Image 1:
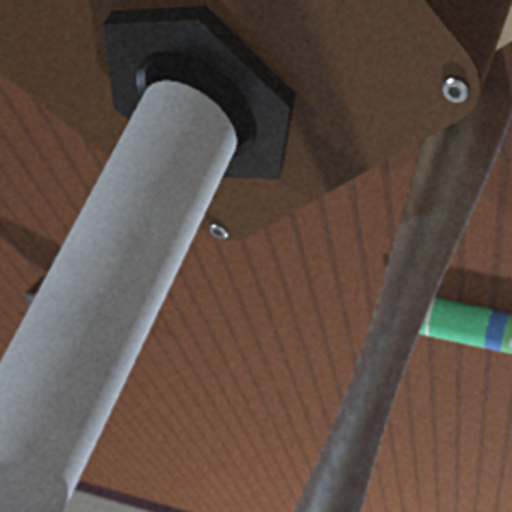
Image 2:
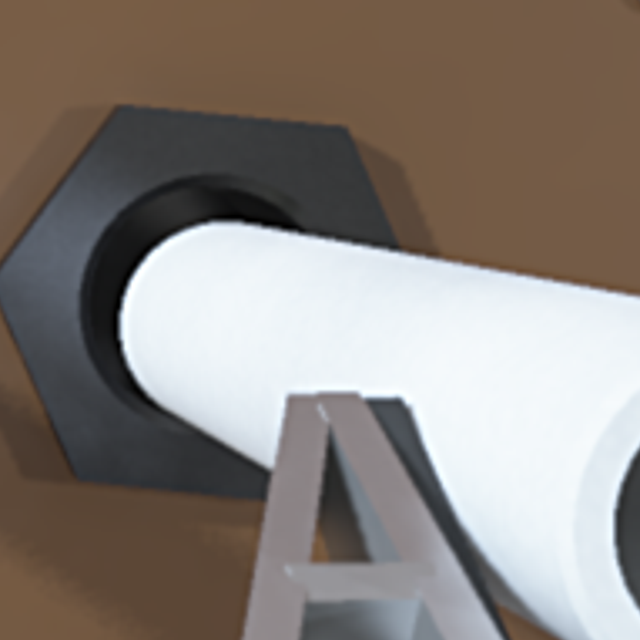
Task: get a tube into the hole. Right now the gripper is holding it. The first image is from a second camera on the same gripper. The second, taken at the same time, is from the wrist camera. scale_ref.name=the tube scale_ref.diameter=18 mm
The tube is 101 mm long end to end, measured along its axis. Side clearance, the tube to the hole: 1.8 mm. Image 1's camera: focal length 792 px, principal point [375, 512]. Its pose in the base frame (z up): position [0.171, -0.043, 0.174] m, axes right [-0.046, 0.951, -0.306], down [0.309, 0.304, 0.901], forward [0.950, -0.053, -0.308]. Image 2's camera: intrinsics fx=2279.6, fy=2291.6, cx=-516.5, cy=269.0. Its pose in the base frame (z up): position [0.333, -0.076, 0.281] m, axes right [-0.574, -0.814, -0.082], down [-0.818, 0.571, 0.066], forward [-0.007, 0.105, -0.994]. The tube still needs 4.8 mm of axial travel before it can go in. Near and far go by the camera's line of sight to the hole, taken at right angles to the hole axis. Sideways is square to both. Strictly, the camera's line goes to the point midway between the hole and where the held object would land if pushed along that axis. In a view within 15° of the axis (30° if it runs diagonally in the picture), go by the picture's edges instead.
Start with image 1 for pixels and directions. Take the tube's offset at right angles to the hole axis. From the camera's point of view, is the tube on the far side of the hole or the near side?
The near side
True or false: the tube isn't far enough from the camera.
True
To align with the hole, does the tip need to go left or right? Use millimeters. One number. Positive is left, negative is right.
0.1
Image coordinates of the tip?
[190, 123]
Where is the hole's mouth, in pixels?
[197, 107]
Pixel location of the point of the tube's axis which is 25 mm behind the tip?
[136, 230]
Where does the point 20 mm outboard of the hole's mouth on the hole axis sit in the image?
[155, 190]
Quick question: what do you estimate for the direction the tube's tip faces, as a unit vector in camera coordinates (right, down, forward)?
[0.31, -0.90, 0.31]
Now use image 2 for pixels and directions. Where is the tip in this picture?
[224, 324]
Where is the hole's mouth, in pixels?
[211, 305]
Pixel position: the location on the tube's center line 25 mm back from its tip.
[302, 353]
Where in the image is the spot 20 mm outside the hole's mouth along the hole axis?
[269, 325]
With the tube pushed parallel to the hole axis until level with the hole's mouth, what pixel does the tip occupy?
[212, 320]
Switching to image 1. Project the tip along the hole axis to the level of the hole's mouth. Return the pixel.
[199, 104]
